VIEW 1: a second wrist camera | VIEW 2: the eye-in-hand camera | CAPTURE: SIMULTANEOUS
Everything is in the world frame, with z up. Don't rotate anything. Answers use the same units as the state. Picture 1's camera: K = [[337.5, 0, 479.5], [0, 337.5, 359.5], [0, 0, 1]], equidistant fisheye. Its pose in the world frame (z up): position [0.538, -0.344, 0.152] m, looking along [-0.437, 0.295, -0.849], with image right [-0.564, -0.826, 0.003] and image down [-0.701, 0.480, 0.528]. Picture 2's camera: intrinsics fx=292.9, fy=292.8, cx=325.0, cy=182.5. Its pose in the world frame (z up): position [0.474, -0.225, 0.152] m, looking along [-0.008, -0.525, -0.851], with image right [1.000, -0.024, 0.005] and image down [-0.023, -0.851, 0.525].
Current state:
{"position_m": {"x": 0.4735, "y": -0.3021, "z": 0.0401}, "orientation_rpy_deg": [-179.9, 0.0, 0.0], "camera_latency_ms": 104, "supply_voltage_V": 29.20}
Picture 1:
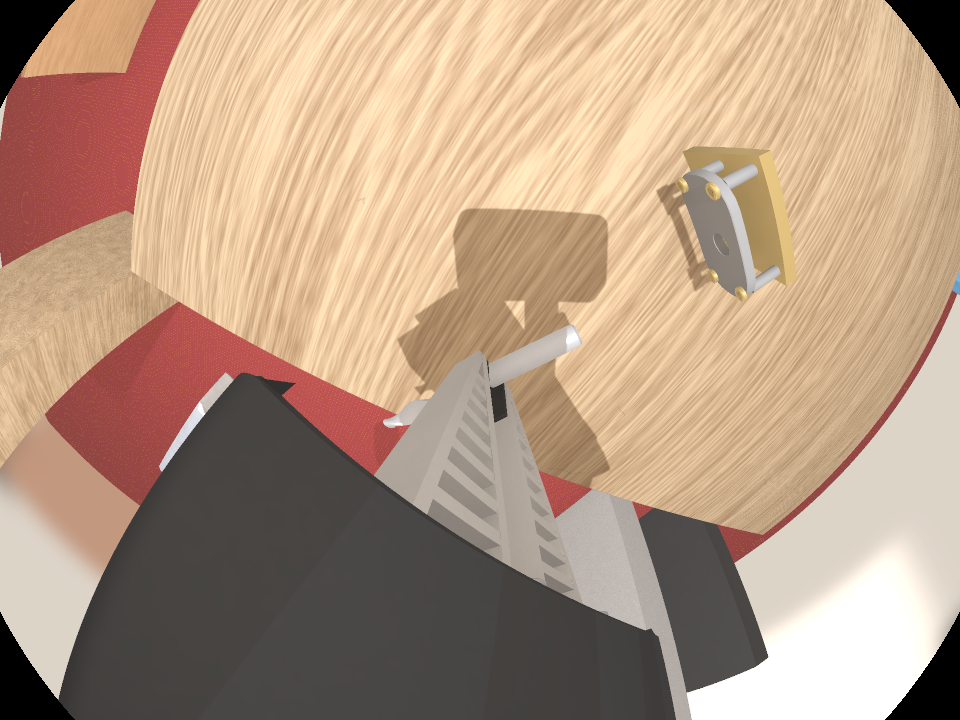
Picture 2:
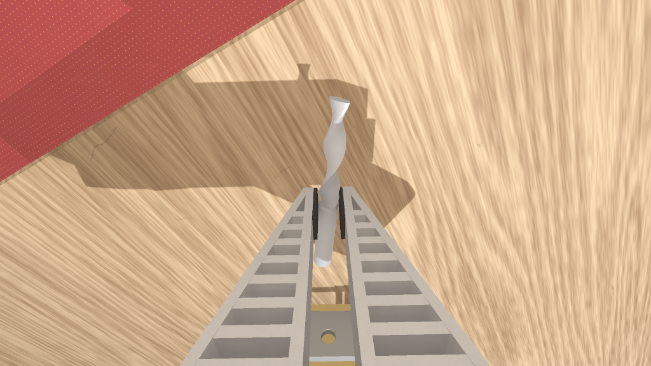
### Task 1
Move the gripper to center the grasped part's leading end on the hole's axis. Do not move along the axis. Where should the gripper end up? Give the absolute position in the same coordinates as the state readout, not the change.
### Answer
{"x": 0.4753, "y": -0.3021, "z": 0.0398}
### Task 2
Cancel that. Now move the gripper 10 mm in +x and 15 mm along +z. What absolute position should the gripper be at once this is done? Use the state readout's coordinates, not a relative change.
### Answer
{"x": 0.4835, "y": -0.3021, "z": 0.0551}
